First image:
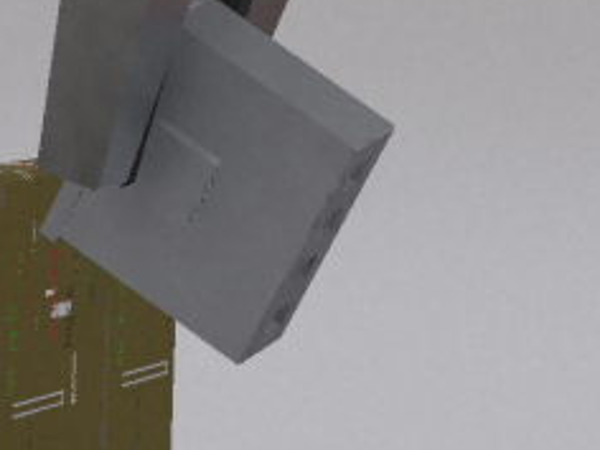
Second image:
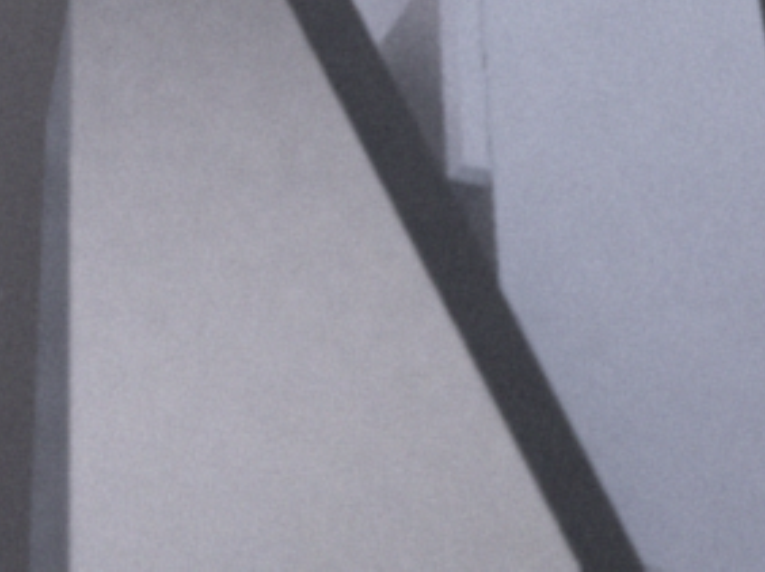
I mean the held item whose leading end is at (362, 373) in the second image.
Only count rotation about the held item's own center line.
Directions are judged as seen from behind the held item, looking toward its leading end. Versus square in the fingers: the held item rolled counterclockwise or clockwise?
Clockwise

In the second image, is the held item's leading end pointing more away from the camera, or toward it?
Away
